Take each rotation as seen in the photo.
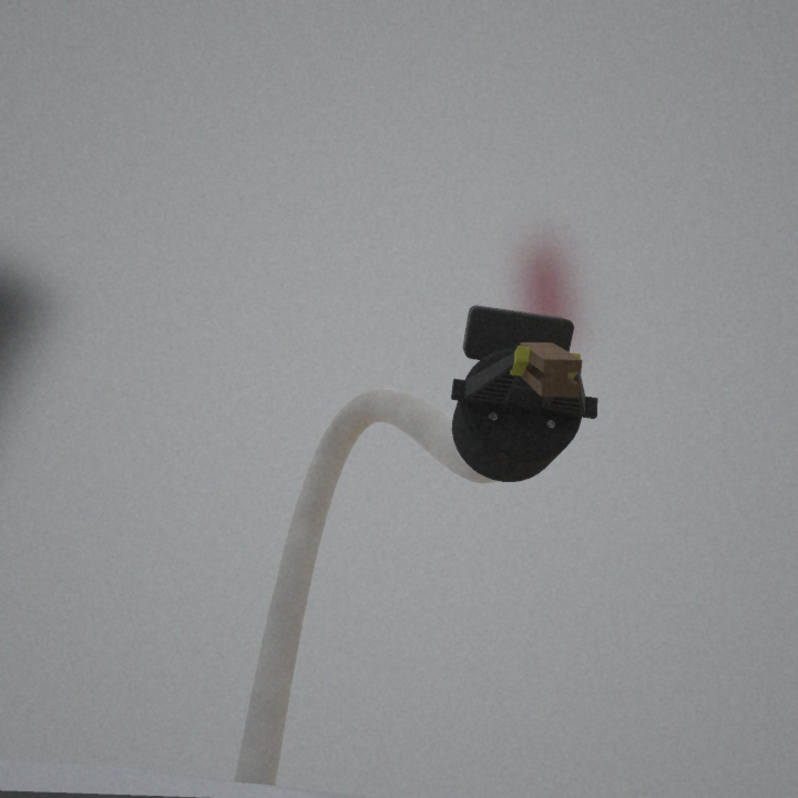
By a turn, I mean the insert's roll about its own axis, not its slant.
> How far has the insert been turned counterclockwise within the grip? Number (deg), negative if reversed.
6
